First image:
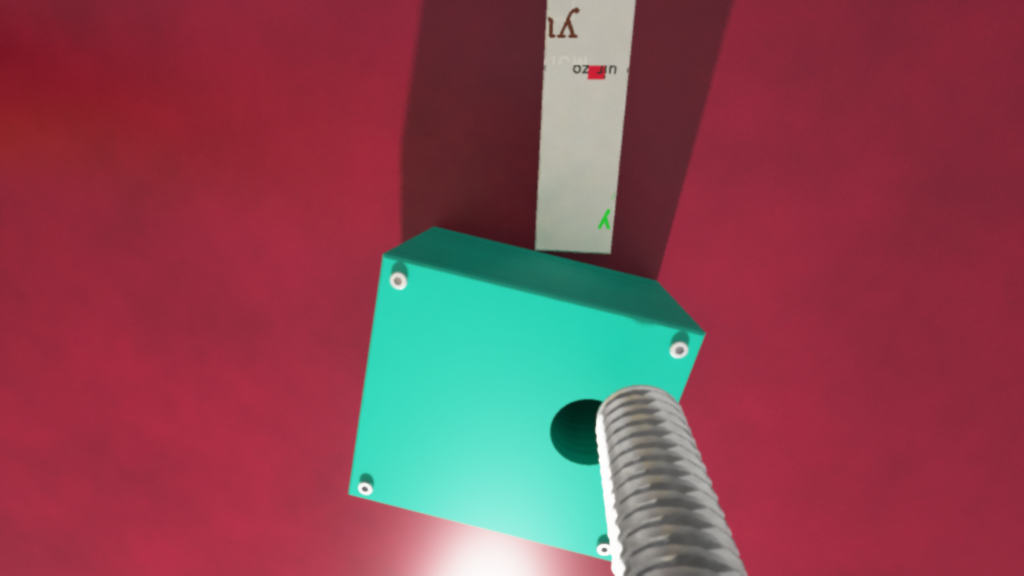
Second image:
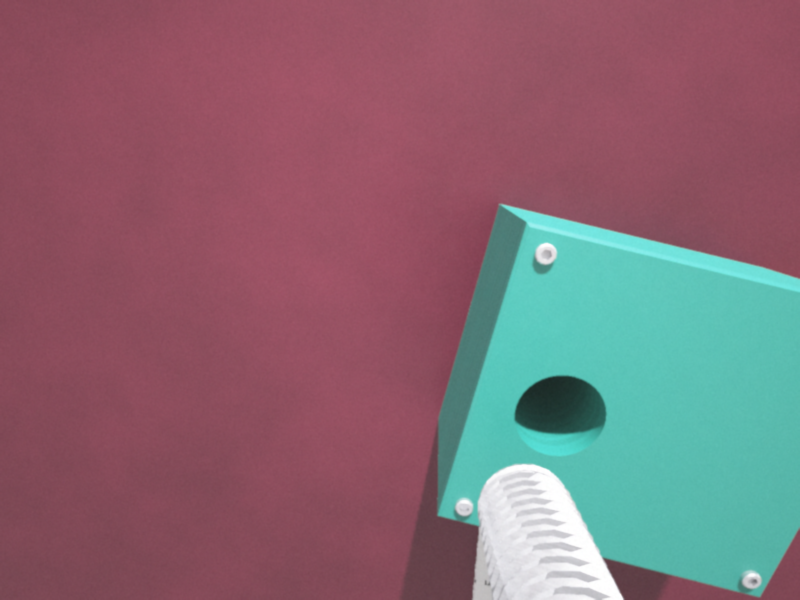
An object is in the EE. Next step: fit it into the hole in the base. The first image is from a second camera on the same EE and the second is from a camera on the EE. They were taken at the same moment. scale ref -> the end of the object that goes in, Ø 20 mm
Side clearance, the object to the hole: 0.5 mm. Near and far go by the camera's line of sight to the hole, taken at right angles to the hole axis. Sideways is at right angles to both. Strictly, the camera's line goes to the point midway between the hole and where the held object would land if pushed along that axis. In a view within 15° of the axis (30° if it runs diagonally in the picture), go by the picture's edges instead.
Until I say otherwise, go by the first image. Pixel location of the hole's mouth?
(588, 432)
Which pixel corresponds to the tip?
(638, 417)
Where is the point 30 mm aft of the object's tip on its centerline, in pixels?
(668, 536)
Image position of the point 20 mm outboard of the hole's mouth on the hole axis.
(595, 485)
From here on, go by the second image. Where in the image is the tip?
(523, 504)
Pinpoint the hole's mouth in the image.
(560, 416)
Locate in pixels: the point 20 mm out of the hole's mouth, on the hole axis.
(584, 467)
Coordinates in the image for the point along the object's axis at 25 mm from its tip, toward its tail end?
(552, 590)
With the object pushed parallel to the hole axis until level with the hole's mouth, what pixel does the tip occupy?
(513, 466)
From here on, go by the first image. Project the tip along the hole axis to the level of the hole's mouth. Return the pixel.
(628, 388)
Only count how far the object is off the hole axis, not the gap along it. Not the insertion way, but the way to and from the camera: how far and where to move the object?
11.0 mm farther from the camera
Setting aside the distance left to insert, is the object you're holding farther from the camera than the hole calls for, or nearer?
Nearer
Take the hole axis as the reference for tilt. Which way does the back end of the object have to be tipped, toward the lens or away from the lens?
Toward the lens
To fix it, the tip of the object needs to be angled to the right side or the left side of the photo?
It needs to be angled to the left side.
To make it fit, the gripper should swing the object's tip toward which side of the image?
Left
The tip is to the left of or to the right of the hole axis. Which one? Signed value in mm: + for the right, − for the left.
13.1
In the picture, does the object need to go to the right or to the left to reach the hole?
It needs to go to the left.
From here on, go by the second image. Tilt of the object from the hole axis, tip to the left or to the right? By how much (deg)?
left, 4 deg
